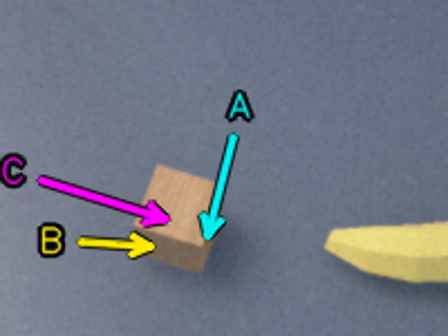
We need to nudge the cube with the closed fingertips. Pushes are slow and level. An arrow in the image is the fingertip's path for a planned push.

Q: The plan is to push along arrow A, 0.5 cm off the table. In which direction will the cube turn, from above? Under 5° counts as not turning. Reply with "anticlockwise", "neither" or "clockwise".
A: clockwise
